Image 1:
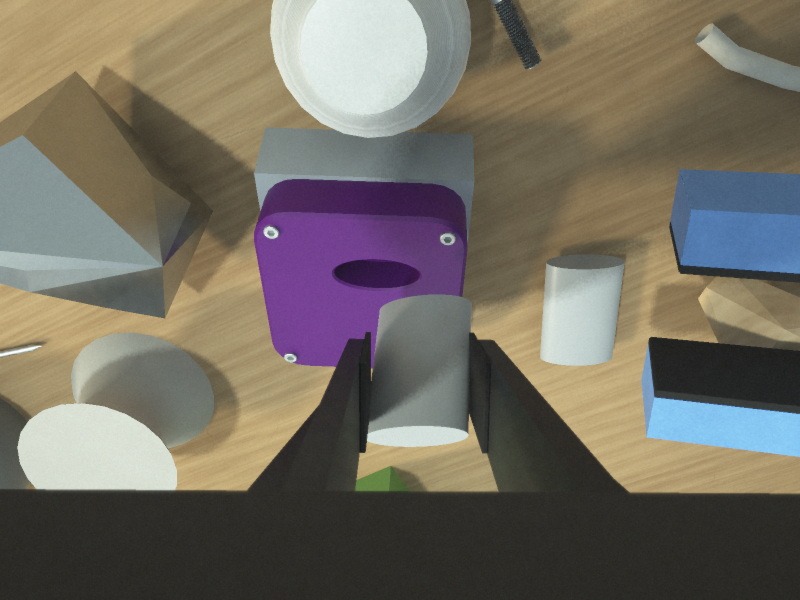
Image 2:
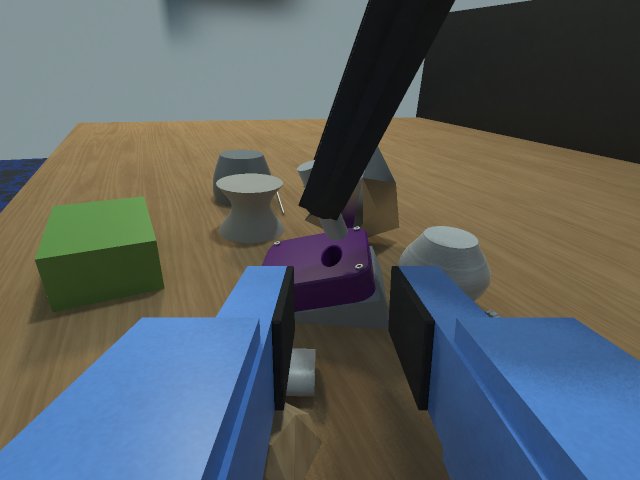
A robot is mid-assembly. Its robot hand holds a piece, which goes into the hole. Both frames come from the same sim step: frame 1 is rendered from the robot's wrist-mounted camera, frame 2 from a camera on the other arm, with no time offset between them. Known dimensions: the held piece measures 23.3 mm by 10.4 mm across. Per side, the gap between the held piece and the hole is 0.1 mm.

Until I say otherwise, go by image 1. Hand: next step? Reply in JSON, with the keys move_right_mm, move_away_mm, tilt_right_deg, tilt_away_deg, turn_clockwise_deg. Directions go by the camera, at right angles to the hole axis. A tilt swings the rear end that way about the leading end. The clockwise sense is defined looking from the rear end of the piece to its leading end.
{"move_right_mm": -13.0, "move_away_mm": 7.4, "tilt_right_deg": 2, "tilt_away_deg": -10, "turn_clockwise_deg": 17}
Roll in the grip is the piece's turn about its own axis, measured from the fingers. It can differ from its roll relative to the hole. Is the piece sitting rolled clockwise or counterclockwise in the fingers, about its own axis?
counterclockwise
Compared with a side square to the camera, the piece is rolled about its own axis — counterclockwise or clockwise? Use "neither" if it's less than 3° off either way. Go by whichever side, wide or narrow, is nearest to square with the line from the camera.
counterclockwise
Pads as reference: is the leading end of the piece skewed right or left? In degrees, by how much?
5° right
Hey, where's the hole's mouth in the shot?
[376, 275]
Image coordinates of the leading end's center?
[425, 307]
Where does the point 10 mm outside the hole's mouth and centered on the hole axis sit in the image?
[374, 301]
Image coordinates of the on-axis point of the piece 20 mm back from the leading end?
[419, 378]
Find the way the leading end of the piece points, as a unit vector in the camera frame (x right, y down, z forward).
[0.08, -0.81, 0.58]
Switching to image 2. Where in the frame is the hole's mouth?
[331, 255]
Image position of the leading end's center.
[336, 231]
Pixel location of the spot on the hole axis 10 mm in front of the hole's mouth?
[327, 238]
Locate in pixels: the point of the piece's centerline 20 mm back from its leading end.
[320, 194]
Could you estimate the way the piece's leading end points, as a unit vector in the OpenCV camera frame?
[0.39, 0.86, 0.34]
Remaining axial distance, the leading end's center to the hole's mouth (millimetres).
18.5 mm
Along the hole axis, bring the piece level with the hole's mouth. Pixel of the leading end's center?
[344, 265]
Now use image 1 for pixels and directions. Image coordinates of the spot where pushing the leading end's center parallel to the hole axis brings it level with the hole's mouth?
[426, 258]
